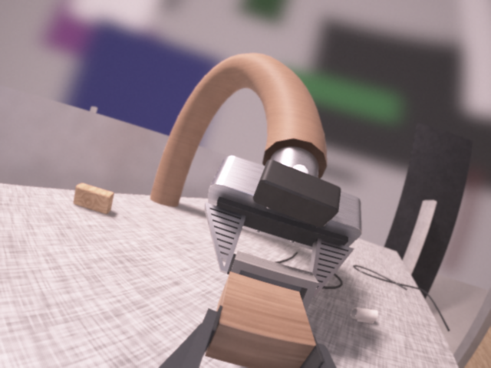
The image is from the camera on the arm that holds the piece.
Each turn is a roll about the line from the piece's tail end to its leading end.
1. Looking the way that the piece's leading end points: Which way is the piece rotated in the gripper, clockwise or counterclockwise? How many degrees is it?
2° counterclockwise
